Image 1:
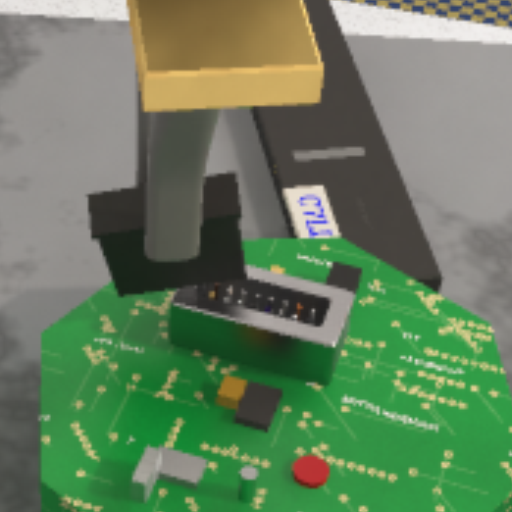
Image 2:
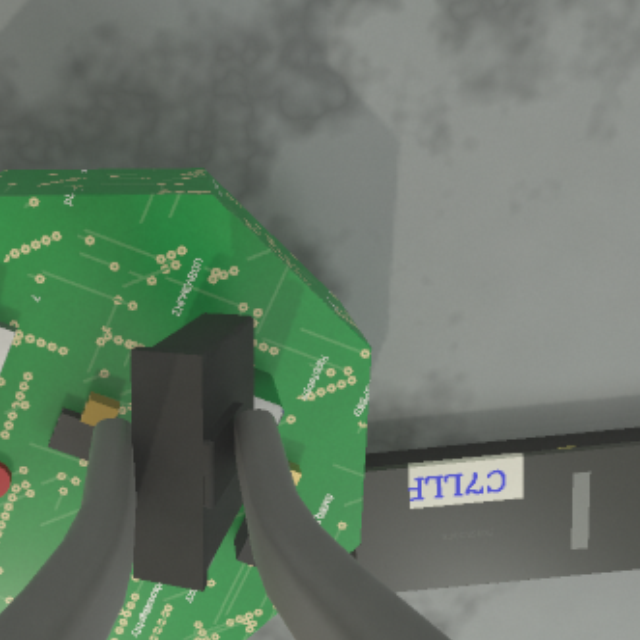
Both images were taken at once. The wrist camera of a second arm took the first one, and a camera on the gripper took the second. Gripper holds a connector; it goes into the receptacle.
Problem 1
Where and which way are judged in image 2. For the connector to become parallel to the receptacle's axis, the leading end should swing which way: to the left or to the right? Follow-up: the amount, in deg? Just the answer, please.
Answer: 19 degrees left
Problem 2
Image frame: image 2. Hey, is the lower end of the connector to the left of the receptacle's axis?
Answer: no
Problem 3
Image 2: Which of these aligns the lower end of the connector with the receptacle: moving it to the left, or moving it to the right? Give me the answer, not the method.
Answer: left
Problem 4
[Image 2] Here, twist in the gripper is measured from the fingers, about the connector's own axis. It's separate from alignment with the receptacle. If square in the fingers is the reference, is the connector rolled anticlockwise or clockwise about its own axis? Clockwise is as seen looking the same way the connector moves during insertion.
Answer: clockwise
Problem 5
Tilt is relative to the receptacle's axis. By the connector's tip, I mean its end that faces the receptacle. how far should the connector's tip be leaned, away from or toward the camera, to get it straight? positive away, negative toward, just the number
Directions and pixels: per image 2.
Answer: -12°
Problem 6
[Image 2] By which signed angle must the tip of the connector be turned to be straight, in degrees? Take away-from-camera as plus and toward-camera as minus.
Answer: -12°
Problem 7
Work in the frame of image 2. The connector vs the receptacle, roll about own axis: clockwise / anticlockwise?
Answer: anticlockwise
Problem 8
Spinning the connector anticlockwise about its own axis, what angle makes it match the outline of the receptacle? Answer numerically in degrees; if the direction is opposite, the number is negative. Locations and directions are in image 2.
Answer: -24
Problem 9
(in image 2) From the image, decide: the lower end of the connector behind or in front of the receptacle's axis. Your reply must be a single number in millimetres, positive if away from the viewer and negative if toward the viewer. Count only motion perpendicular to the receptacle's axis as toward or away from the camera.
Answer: -16
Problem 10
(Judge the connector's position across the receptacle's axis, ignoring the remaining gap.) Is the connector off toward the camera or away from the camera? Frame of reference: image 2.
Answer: toward the camera
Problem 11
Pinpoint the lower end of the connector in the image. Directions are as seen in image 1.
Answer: (180, 270)
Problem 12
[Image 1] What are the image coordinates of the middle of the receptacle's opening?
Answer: (263, 296)
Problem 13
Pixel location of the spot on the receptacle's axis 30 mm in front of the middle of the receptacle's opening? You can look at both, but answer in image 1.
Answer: (275, 184)
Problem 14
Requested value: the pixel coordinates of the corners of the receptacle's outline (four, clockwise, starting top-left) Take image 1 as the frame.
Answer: (207, 266), (332, 299), (321, 327), (193, 294)
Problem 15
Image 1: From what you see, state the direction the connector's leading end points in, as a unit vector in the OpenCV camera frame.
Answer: [0.16, 0.35, 0.92]
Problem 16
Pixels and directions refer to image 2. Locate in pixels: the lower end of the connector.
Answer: (227, 398)
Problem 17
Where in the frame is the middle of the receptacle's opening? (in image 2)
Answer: (196, 482)
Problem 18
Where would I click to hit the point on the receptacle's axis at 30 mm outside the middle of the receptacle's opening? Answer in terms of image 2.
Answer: (208, 621)
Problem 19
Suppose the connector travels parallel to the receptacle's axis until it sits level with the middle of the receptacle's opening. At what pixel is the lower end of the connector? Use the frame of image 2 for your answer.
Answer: (225, 388)
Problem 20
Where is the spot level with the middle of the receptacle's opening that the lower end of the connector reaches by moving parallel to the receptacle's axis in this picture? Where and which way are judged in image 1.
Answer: (179, 283)
